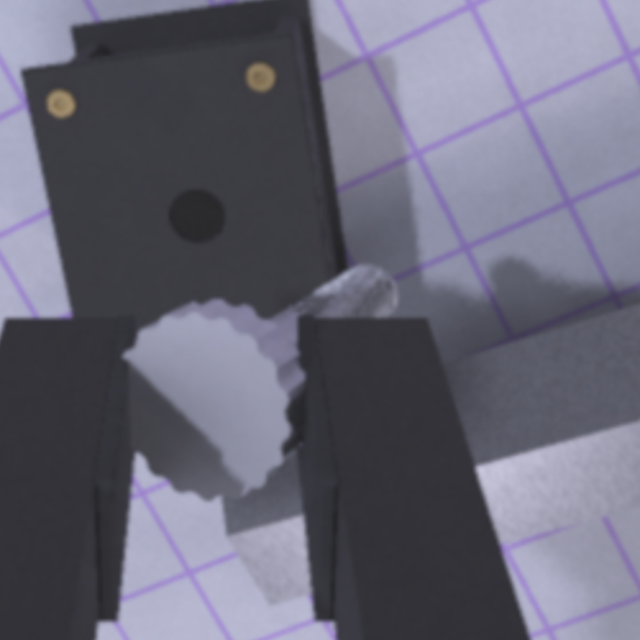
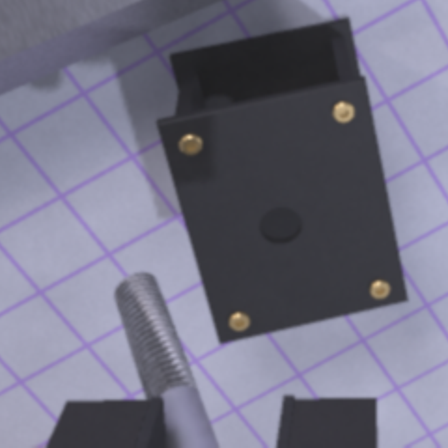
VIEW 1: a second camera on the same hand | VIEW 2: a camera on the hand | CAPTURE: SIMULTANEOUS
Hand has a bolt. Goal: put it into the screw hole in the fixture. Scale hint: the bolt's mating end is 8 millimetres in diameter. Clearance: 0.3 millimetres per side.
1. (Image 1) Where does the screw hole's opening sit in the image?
[197, 216]
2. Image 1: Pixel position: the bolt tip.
[370, 293]
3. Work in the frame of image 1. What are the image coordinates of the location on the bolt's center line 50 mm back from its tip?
[204, 404]
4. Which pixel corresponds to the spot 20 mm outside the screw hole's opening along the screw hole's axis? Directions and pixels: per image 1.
[176, 266]
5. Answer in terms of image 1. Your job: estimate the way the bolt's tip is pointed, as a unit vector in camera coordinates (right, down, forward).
[0.43, -0.12, 0.89]
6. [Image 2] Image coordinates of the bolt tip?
[135, 288]
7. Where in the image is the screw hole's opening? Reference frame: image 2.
[280, 225]
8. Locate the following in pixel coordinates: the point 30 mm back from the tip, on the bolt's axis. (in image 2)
[181, 420]
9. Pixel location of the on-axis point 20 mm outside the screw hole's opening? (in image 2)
[284, 287]
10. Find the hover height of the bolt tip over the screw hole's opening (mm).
19.9 mm
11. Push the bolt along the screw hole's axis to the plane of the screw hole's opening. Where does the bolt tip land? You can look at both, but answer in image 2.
[146, 225]
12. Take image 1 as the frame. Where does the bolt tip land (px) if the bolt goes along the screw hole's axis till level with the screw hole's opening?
[372, 239]
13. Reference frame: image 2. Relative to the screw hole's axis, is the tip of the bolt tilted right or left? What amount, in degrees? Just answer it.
Left, 19°
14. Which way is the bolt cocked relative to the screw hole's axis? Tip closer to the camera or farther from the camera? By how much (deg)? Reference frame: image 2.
Closer, 7°
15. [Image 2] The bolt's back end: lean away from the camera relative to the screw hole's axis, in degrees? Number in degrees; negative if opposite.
7
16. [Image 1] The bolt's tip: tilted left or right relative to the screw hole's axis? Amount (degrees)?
Right, 20°
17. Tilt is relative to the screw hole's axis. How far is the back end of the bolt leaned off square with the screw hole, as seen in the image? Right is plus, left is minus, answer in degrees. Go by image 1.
-20°
